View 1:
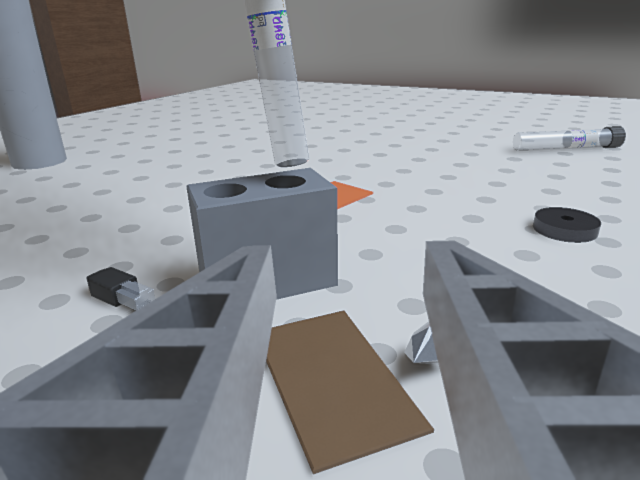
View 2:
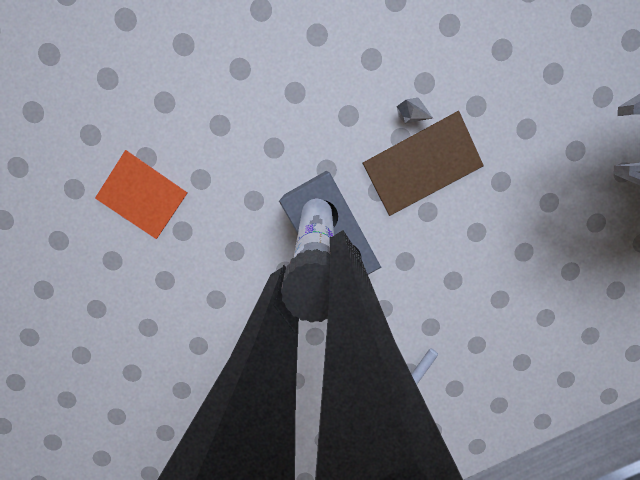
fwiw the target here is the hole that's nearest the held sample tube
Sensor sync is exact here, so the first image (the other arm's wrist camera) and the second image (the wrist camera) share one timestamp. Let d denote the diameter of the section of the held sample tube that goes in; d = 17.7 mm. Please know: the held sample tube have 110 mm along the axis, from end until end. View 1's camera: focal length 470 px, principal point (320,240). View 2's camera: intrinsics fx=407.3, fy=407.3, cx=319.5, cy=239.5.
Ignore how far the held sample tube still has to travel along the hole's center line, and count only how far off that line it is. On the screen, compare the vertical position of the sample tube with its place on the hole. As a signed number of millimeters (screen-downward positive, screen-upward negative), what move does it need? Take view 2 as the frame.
+3.5 mm
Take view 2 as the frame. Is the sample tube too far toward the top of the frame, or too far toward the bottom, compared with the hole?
Too far toward the top
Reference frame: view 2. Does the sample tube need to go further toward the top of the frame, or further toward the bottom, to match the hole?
Further toward the bottom
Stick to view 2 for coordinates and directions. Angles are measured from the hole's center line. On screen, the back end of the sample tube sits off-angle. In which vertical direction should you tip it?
Up
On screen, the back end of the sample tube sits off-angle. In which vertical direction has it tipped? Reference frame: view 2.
Down
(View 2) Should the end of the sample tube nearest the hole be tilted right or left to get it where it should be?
left
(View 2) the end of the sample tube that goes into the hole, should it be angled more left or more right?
left
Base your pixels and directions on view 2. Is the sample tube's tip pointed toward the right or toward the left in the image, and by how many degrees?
Toward the right, 2°
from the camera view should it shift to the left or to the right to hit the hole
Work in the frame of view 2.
to the right
